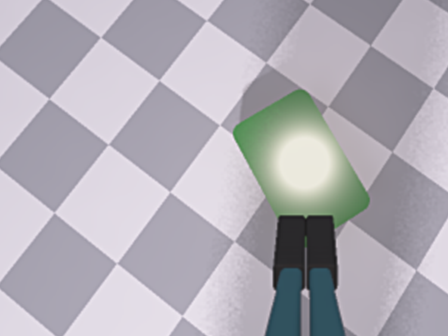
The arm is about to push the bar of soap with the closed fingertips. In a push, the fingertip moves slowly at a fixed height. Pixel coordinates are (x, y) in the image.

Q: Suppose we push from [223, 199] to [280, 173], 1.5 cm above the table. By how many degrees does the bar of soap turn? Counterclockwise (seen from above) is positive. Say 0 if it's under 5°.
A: 0
